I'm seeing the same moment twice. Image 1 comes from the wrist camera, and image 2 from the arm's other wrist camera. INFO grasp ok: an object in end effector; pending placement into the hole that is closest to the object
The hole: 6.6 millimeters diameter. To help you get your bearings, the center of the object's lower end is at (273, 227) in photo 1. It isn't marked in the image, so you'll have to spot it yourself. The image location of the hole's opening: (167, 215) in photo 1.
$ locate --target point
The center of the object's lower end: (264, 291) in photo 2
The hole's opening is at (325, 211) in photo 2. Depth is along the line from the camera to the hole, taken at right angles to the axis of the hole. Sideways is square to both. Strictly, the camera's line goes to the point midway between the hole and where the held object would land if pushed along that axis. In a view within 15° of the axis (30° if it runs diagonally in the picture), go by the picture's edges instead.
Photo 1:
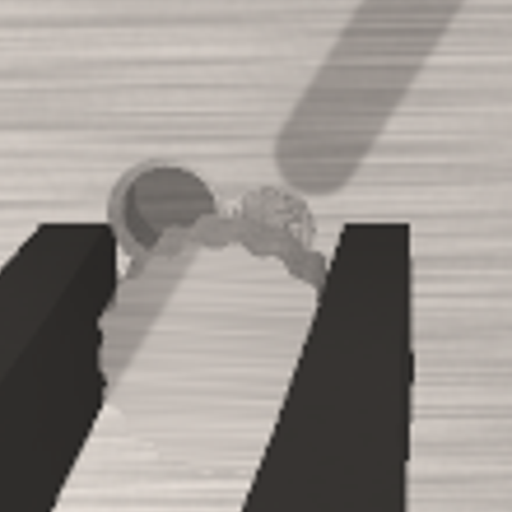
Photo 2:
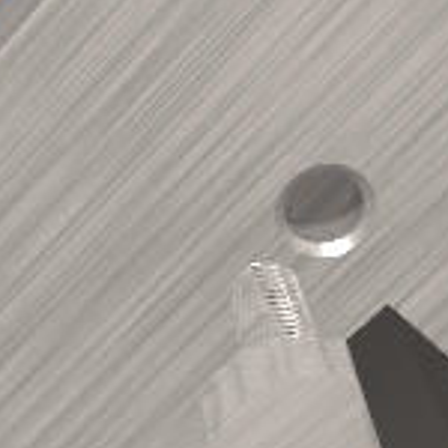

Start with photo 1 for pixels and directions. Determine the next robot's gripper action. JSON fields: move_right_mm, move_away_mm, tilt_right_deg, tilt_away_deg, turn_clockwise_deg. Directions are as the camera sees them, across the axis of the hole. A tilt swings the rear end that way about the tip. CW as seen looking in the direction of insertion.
{"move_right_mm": -6.6, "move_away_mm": 4.0, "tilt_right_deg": -1, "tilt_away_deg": 1, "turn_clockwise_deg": 0}
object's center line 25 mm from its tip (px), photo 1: (220, 358)
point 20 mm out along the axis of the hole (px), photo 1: (105, 313)
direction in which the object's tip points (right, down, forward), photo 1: [-0.01, -0.33, 0.95]
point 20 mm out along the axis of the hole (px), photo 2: (375, 323)
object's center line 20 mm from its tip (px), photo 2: (298, 422)
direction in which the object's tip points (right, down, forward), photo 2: [0.00, -0.46, 0.89]
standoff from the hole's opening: 2.9 mm
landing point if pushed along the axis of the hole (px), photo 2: (259, 276)
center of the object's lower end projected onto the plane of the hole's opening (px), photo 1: (279, 214)

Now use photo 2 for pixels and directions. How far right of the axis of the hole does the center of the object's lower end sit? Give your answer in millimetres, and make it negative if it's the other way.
-6.9
